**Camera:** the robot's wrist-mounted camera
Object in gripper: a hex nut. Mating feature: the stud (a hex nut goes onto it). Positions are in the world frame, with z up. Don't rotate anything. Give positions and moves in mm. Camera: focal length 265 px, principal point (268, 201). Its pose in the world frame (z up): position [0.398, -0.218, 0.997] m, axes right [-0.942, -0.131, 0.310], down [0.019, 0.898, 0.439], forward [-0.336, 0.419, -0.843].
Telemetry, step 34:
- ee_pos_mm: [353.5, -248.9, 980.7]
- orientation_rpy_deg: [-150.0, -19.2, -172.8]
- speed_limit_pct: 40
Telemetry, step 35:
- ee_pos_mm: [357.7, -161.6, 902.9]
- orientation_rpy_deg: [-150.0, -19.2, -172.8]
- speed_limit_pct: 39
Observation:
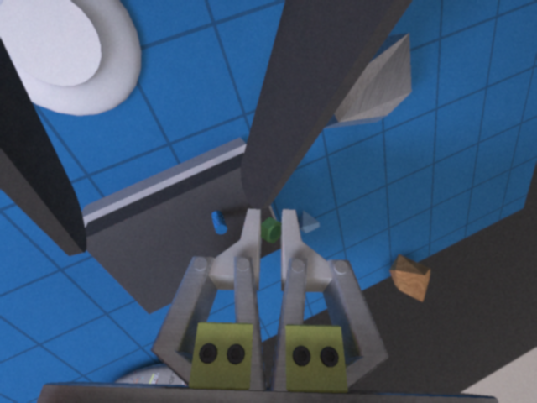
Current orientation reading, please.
[-150.0, -19.2, -172.8]
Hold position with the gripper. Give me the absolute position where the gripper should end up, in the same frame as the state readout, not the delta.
[357.7, -161.6, 902.9]
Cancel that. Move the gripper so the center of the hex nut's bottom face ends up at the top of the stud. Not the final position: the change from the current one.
[16.7, 11.2, -18.1]
